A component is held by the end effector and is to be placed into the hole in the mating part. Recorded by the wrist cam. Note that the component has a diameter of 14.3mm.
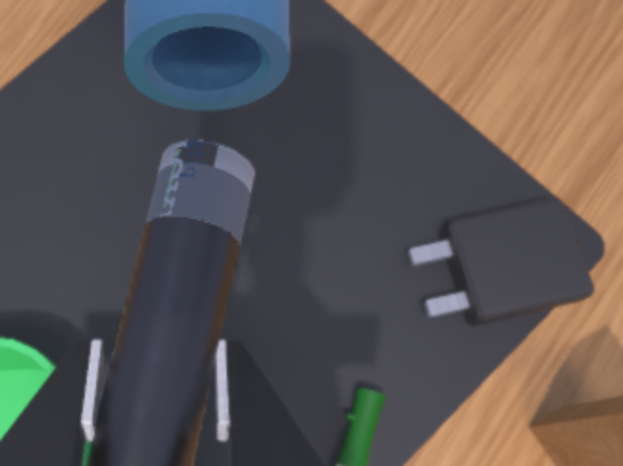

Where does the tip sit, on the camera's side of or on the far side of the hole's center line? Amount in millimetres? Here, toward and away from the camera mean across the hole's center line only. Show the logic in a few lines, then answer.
Tip at (208, 165), hole at (206, 67)
Gap along the axis ≈ 11.1 mm
Pushed straight in, it lands at (208, 98)
Its miss has a component of 30.4 px away from the camera
Scale that way ≈ 3.77 px/mm
Offset = 30.4 / 3.77 = 8.1 mm
=> 8.1 mm to the far side
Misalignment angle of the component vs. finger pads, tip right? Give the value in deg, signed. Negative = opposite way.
12
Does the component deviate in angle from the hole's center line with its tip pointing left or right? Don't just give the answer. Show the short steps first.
Tip at (208, 165)
30 mm back along its center line: (165, 353)
If it were straight, that would be at (209, 361)
The difference has a component of 44.2 px left
At about 7.01 px/mm, that's 44.2 / 7.01 = 6.3 mm
Its tail end leans asin(6.3 / 30) = 12° that way, so its tip points right
=> right
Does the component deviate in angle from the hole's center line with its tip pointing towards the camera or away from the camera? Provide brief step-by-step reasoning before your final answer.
If it were straight, the component would be seen about 65° from end-on
It's seen about 61° from end-on
Its tail end leans 65 - 61 = 4° towards the camera, so its tip points away from the camera
=> away
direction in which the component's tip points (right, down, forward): [0.21, -0.95, 0.23]
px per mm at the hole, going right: 7.0
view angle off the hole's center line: 57°
